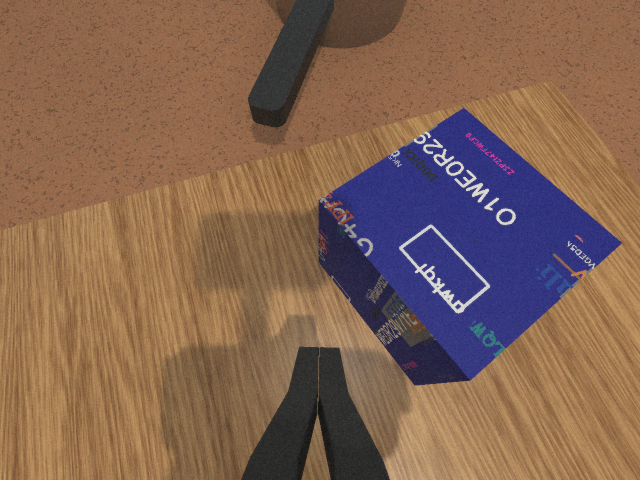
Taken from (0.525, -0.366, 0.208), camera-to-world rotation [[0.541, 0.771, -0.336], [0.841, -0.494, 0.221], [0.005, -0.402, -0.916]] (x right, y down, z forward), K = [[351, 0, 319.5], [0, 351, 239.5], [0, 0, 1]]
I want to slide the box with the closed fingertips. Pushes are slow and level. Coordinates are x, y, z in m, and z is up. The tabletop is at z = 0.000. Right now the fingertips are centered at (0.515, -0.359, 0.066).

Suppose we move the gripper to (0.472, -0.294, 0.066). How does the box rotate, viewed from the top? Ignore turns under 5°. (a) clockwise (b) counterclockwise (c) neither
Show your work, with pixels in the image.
The push goes from (318, 358) to (386, 198).
In the image, it goes mostly up.
The center of mass is at (437, 254). Projected to the push's height, it's at (457, 231).
The push's line passes left of the center of mass.
Pushing up, left of the center of mass, turns it clockwise.
Answer: a

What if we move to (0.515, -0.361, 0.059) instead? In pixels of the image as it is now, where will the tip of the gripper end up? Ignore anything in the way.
(314, 363)

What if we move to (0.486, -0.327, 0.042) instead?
(342, 274)

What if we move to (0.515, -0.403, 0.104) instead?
(174, 442)

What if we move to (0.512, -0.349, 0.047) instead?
(334, 345)
